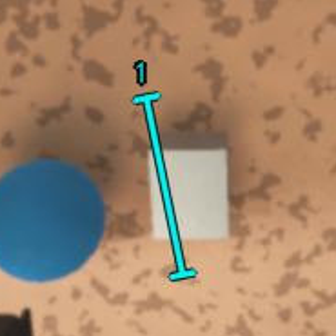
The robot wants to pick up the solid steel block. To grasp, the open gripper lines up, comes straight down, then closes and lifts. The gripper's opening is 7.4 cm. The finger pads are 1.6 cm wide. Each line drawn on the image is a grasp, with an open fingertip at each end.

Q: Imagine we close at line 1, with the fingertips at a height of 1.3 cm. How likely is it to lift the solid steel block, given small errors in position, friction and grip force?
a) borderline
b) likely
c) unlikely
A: b
